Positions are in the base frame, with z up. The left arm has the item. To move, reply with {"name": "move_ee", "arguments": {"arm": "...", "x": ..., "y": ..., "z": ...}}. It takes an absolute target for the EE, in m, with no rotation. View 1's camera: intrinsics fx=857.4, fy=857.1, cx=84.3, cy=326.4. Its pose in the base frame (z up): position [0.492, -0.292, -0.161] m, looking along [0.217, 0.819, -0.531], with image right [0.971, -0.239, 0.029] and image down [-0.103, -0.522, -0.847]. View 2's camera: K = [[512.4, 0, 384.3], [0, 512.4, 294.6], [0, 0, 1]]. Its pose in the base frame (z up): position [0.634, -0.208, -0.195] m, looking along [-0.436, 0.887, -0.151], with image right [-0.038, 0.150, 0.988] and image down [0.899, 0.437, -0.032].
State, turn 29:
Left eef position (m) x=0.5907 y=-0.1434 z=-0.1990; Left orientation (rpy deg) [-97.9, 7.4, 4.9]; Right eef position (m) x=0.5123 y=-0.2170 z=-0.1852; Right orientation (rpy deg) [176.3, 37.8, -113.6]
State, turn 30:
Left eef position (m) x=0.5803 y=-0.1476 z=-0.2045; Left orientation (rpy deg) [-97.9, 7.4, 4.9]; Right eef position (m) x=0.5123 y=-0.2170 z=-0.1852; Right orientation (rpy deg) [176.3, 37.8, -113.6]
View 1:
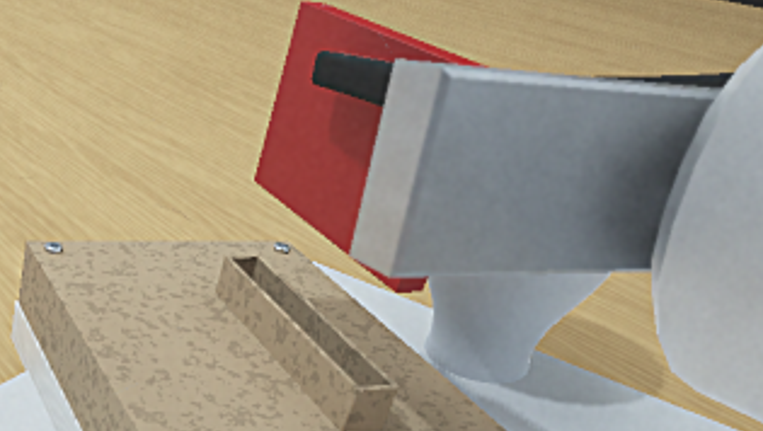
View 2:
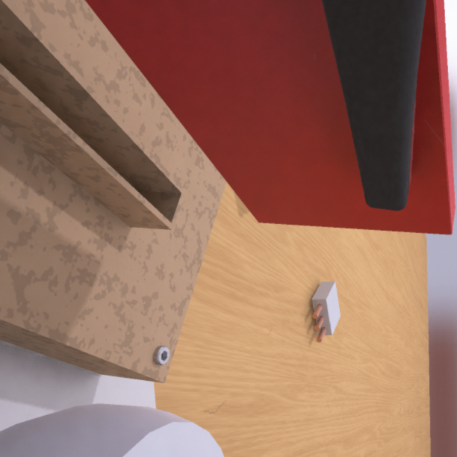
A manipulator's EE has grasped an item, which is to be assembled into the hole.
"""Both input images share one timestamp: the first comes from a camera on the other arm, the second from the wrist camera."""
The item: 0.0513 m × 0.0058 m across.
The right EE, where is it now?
x=0.5123 y=-0.2170 z=-0.1852
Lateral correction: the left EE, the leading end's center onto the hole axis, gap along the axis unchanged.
{"name": "move_ee", "arguments": {"arm": "left", "x": 0.5803, "y": -0.1477, "z": -0.2045}}
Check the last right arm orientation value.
[176.3, 37.8, -113.6]
